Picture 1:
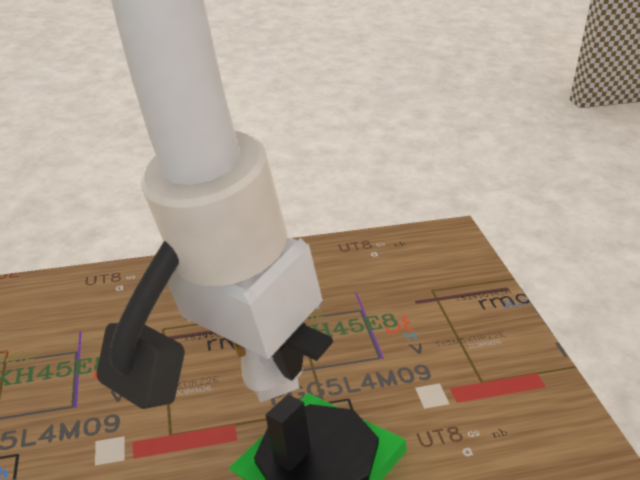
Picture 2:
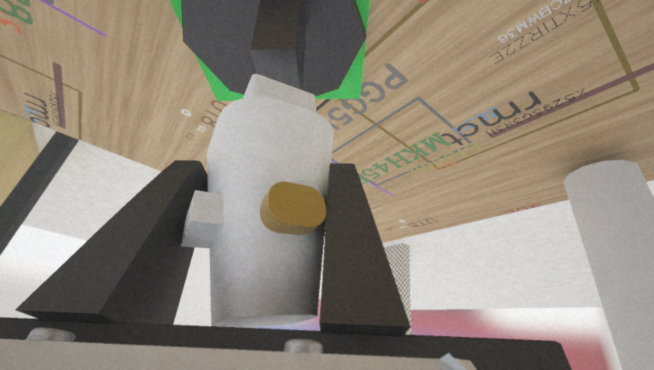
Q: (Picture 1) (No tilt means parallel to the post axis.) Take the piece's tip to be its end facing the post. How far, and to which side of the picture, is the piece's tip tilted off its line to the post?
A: 3° to the right
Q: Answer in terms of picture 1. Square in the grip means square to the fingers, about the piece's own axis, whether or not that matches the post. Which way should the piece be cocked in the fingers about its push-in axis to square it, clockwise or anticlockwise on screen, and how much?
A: anticlockwise, 30°
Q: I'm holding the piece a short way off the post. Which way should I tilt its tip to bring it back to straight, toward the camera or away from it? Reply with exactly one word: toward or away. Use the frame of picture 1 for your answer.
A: away
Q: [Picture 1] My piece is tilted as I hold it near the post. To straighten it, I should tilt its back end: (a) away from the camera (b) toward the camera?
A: b
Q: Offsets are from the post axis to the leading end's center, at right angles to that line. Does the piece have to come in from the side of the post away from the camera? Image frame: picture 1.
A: No
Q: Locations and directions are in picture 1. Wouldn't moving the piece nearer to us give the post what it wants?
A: No
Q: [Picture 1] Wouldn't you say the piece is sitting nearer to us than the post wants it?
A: Yes
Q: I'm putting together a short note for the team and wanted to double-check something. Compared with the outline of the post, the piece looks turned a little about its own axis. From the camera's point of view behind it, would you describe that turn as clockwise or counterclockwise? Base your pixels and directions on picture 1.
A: Clockwise
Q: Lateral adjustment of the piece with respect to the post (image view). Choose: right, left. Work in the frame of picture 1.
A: Right
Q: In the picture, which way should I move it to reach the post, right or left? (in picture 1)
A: right
